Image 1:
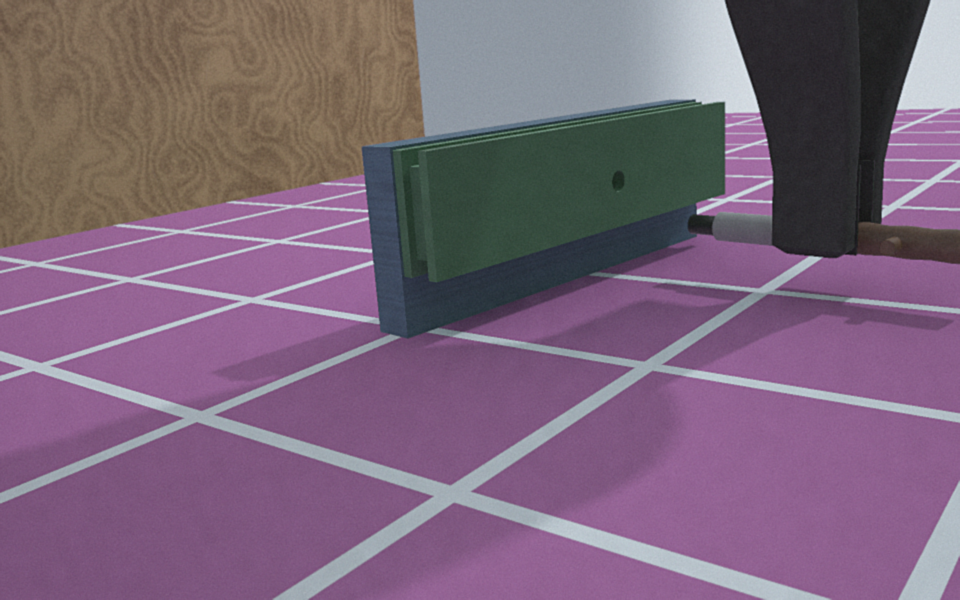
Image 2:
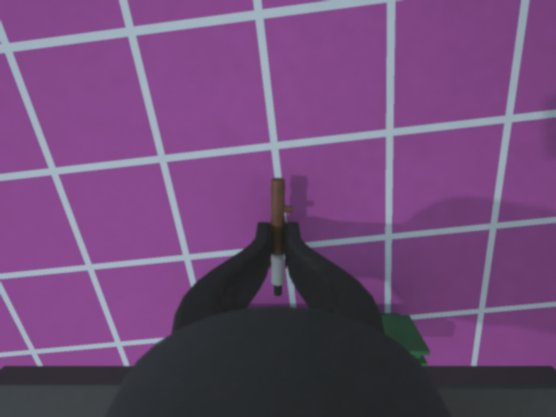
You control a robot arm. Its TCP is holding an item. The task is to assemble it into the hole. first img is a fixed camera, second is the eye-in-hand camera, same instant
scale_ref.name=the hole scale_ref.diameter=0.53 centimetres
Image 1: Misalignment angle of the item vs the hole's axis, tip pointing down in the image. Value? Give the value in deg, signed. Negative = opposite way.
0

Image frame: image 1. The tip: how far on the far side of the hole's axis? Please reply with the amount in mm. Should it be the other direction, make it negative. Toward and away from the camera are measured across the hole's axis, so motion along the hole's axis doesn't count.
13.0
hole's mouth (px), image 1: (618, 181)
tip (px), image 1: (692, 223)
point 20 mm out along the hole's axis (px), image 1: (689, 184)
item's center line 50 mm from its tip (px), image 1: (901, 242)
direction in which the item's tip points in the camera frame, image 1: [-0.72, -0.13, 0.69]
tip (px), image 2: (277, 293)
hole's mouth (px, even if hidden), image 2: (298, 329)
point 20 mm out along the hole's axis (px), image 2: (299, 297)
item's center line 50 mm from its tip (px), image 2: (277, 208)
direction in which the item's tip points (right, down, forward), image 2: [0.00, 0.94, 0.35]
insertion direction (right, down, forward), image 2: [0.00, 0.94, 0.35]
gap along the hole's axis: 14.1 mm
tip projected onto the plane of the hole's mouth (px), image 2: (277, 314)
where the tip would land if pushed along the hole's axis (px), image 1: (644, 219)
